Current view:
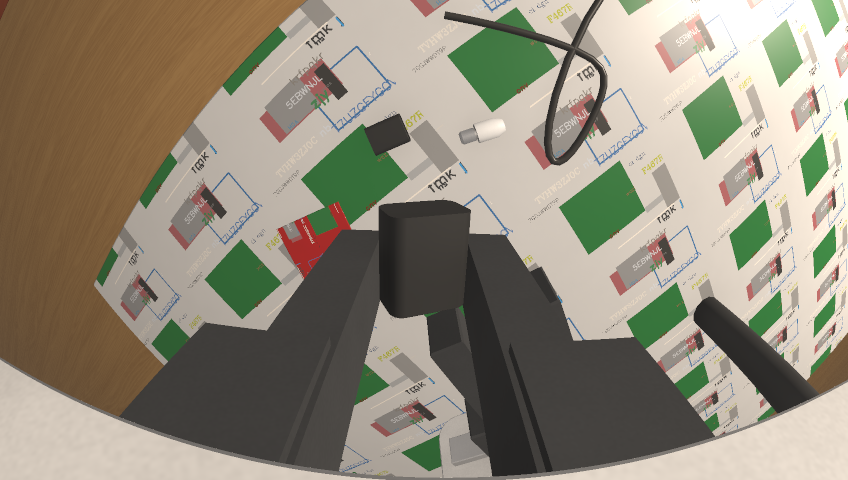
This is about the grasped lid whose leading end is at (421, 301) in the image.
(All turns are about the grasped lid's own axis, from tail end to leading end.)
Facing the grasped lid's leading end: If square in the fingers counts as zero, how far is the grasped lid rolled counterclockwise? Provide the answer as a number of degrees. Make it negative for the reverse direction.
-24
